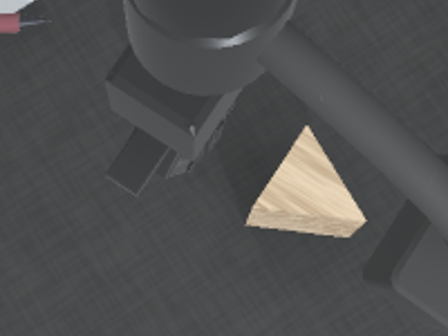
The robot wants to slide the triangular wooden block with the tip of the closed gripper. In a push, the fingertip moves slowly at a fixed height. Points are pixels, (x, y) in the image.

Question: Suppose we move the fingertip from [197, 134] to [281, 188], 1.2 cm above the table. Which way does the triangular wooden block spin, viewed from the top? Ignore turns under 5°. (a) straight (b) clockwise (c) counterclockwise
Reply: a
